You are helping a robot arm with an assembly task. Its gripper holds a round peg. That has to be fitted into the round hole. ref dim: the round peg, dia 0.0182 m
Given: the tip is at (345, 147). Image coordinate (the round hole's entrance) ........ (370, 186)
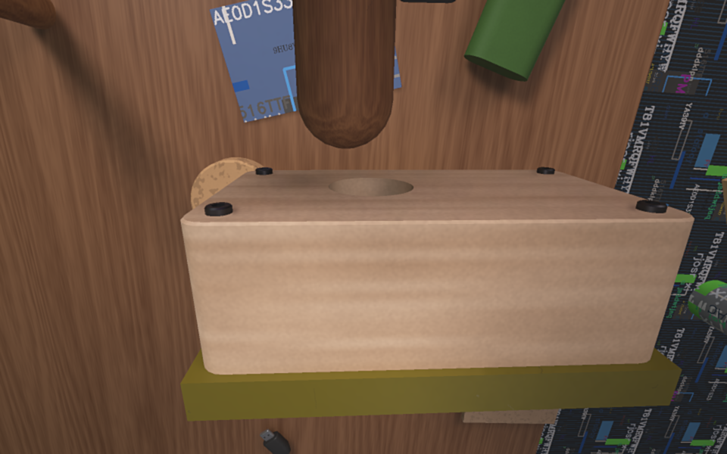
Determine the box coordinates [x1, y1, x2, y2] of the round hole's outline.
[328, 177, 413, 196]

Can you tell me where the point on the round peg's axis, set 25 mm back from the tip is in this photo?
(344, 3)

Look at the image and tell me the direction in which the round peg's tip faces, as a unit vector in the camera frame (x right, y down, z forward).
[-0.01, 0.95, 0.32]

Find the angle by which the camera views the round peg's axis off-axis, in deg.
84 deg

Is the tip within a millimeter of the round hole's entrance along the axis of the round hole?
No

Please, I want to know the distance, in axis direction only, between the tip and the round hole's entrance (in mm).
9 mm

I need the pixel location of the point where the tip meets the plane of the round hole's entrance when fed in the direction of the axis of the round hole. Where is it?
(346, 191)

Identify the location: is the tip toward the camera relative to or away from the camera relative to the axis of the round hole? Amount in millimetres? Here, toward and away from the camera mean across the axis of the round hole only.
Toward, 5 mm

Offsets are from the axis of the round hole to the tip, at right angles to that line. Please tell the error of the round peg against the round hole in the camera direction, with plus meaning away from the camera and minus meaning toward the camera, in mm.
-5 mm

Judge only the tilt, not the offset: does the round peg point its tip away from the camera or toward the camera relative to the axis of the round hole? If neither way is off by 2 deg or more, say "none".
none

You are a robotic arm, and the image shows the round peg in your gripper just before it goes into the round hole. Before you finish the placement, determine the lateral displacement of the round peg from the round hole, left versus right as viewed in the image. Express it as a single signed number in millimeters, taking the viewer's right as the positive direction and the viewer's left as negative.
-5 mm
